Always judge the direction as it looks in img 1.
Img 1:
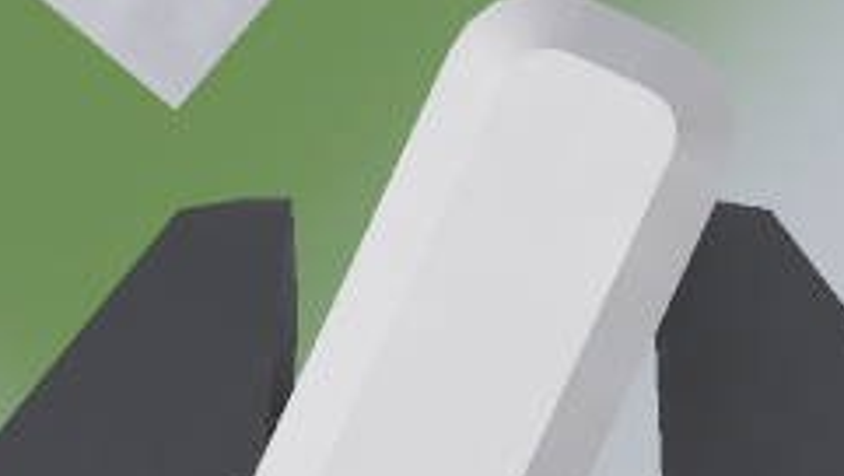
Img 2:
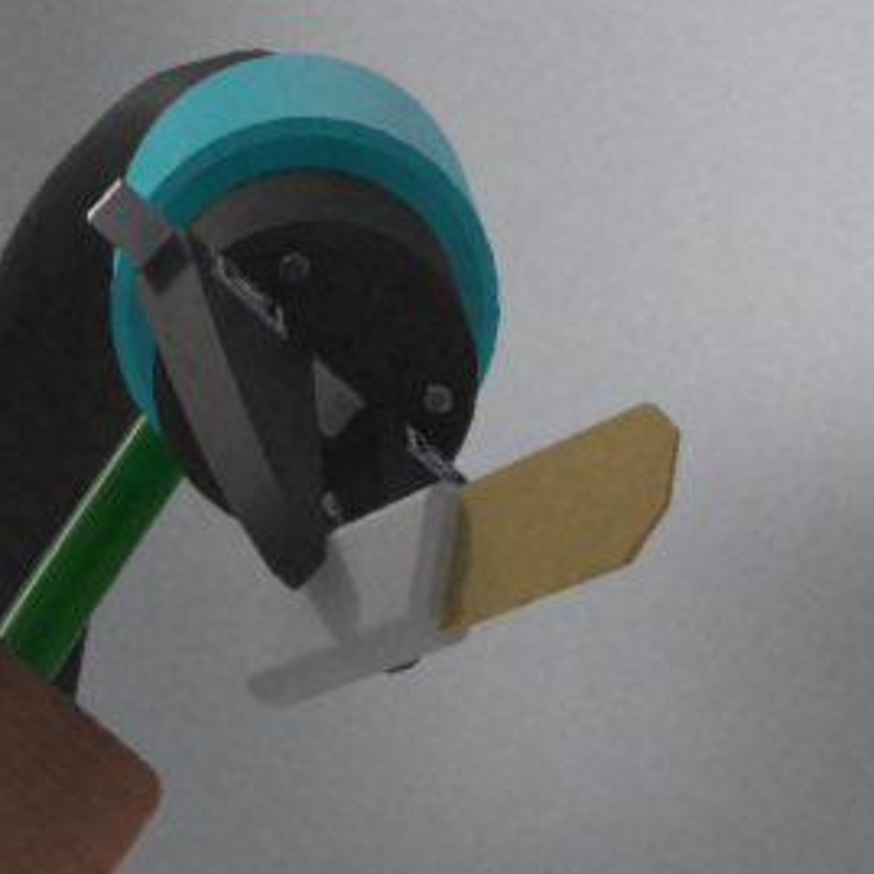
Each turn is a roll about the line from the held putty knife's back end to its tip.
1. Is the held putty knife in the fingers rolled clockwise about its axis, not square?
Yes
